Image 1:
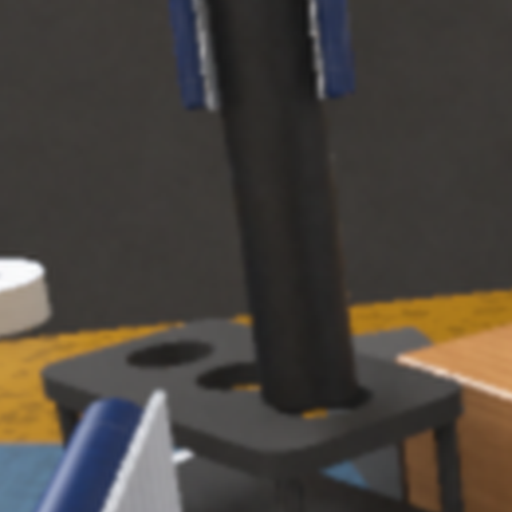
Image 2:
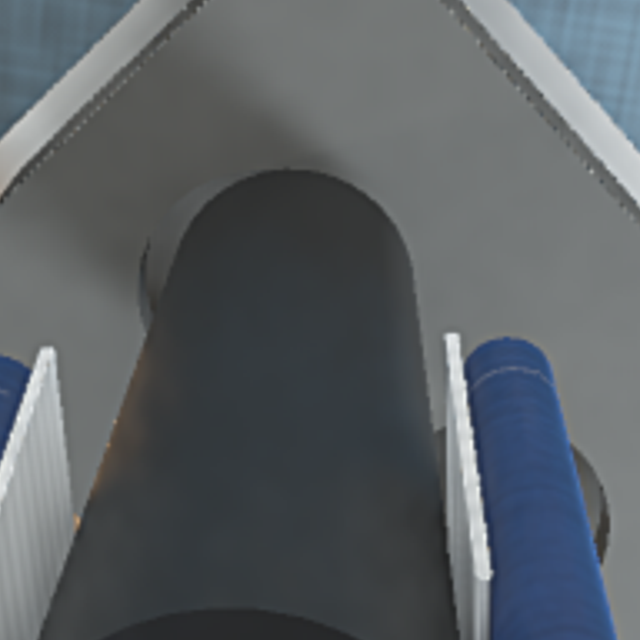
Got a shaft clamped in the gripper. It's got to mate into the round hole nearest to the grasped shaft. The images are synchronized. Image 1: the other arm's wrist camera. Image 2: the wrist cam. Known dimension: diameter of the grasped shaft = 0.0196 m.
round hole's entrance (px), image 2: (263, 295)
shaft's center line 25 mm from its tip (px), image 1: (294, 270)
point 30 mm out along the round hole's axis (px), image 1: (305, 252)
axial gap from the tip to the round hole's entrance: 1.8 mm
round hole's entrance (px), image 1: (323, 399)
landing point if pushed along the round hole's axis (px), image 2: (293, 285)
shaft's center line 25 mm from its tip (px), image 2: (283, 383)
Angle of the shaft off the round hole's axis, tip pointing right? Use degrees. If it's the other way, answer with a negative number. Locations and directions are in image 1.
0.0
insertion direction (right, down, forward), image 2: [-0.02, -0.38, 0.92]
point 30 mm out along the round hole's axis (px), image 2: (244, 409)
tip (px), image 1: (309, 393)
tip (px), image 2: (293, 291)
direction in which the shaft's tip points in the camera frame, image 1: [0.07, 0.91, 0.41]
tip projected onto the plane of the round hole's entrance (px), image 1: (310, 401)
